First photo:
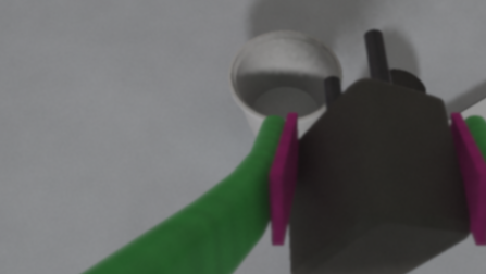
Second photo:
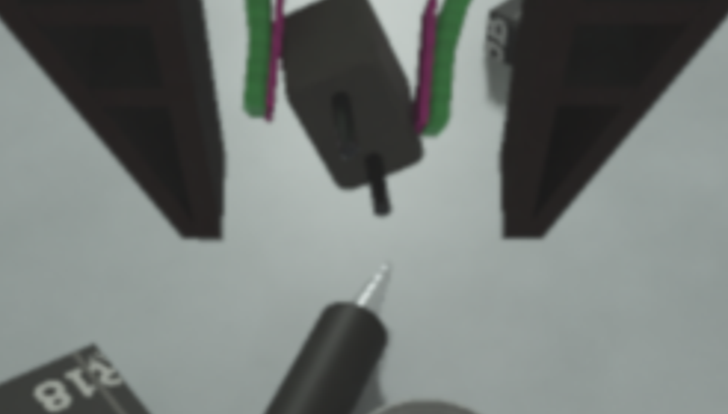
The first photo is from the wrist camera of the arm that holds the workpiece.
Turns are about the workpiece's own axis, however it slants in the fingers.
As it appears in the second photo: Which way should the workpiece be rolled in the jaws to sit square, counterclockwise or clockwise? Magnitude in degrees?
clockwise, 31°
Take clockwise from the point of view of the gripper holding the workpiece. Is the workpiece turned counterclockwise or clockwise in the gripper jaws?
clockwise
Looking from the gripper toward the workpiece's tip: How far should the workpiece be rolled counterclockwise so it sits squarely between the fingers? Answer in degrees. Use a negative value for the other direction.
+31
